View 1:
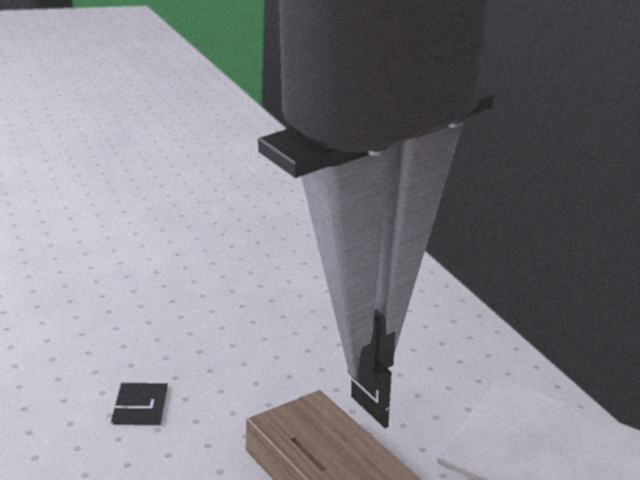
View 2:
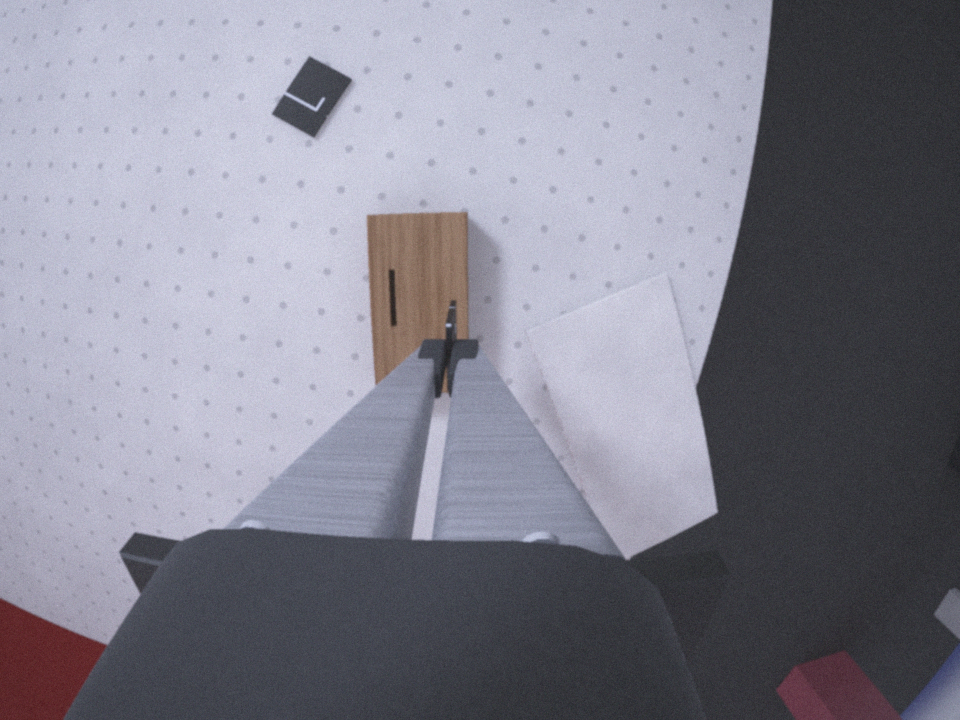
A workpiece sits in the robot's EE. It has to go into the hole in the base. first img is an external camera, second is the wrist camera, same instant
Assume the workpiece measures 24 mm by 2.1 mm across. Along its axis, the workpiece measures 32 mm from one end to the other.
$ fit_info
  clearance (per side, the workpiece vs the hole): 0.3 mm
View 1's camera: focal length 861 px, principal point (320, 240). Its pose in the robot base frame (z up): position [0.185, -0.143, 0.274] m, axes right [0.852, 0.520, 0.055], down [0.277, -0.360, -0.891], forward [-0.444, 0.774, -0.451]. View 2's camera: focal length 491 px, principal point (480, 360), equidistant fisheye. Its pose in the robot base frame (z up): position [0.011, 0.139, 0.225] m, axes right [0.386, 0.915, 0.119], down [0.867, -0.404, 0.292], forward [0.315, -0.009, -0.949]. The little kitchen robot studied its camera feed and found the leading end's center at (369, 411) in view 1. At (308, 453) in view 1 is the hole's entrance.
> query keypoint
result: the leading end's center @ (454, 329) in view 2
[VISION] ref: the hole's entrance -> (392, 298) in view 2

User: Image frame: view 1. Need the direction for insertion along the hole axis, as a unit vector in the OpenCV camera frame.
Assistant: [-0.05, 0.89, 0.45]
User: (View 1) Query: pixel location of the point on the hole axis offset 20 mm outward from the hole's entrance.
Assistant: (310, 417)
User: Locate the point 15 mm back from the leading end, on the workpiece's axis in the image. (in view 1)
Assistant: (370, 386)
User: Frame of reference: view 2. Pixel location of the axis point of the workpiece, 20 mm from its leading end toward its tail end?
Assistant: (451, 346)
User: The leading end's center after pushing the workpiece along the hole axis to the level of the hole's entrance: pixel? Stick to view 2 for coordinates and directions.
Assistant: (451, 318)
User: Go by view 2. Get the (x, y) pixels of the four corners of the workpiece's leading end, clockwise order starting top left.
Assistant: (450, 299), (456, 299), (457, 358), (452, 358)
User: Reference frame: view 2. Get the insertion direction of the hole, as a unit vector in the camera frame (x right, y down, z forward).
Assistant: [-0.12, -0.29, 0.95]
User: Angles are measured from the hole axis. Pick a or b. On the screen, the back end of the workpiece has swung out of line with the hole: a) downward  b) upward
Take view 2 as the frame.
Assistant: a
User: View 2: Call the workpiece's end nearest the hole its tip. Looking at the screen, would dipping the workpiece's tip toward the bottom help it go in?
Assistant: Yes
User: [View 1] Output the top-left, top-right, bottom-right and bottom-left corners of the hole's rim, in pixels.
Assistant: (289, 439), (294, 437), (327, 469), (322, 471)
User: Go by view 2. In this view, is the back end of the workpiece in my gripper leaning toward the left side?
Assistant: Yes
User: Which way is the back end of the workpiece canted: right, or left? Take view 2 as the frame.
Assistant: It's canted left.
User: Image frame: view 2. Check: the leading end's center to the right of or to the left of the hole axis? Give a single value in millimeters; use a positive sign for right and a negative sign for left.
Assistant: 25
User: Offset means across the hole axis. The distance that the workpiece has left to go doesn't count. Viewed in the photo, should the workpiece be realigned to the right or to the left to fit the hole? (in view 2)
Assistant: Left
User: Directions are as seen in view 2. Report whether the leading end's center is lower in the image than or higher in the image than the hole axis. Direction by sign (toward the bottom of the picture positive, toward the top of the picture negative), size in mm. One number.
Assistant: 10
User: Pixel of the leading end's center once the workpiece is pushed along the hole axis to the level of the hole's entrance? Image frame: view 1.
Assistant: (365, 446)
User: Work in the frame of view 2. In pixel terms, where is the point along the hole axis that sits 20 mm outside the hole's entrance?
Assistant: (389, 307)
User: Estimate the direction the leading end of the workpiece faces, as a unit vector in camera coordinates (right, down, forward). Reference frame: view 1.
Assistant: [0.00, 0.83, 0.56]
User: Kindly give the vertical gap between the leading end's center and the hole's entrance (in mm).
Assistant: 19
